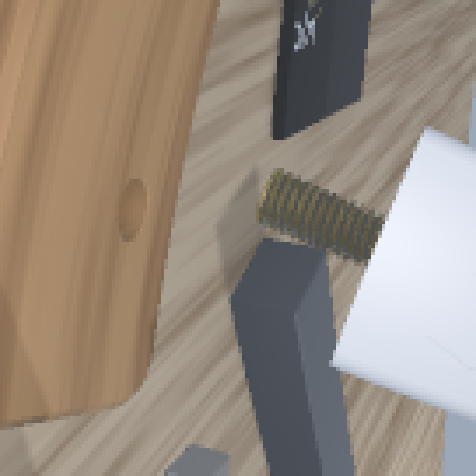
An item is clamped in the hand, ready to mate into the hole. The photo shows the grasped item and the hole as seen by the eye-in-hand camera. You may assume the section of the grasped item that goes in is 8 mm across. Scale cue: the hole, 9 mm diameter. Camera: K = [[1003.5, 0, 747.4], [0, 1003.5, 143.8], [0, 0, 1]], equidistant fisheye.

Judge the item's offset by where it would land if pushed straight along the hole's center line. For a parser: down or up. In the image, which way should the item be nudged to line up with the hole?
down
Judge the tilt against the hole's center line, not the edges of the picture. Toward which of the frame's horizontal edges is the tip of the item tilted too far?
Toward the top edge
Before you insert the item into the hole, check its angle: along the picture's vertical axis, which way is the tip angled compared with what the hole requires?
Up
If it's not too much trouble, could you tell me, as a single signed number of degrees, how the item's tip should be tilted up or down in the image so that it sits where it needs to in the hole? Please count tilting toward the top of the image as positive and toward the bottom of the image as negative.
-13°
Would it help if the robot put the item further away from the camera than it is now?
Yes
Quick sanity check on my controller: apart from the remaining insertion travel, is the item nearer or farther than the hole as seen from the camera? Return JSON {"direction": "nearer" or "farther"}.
{"direction": "nearer"}
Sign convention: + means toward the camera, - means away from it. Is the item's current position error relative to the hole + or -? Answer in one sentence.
The error is +.
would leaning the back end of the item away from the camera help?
no
